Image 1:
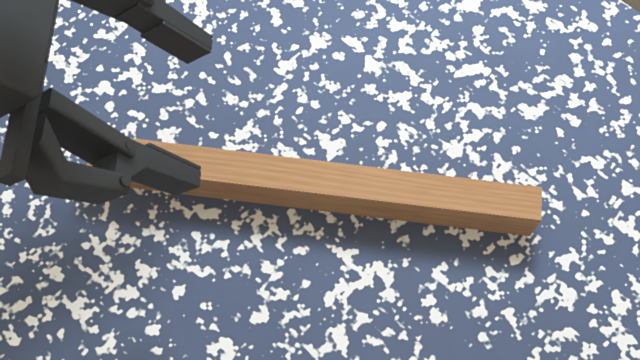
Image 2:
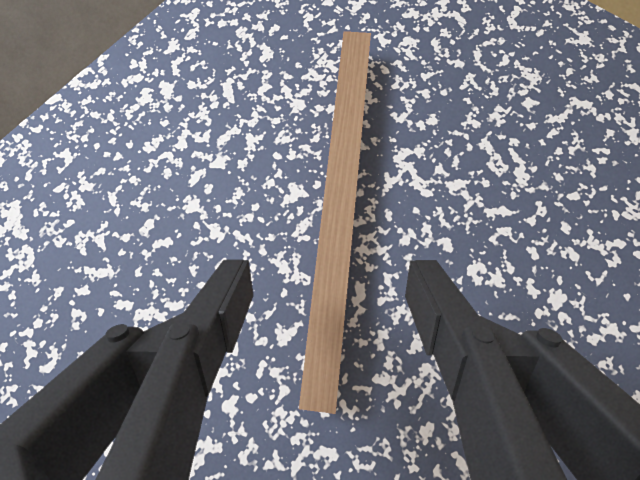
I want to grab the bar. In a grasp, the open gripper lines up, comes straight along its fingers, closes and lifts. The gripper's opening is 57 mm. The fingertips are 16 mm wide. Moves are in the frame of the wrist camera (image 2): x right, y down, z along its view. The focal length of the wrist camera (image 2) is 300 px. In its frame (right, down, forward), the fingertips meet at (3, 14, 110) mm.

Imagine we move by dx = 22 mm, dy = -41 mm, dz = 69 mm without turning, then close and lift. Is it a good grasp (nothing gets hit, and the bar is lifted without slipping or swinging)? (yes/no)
yes

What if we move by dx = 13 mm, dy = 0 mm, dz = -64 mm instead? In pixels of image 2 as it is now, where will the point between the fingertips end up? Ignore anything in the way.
(423, 332)

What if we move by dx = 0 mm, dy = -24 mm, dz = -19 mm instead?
(330, 208)

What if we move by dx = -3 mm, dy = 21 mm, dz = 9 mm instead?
(321, 329)
